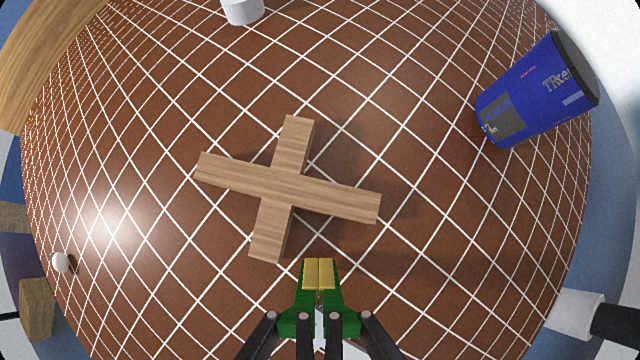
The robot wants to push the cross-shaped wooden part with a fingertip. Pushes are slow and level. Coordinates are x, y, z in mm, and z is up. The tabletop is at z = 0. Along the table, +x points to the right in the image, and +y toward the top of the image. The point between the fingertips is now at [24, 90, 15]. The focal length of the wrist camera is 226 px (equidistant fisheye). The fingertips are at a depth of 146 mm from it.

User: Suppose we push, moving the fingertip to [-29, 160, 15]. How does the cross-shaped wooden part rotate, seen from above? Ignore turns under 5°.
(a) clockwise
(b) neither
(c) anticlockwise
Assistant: a

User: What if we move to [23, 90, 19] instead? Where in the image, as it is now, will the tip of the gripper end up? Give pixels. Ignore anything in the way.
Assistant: [316, 268]

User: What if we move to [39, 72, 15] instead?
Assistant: [340, 291]
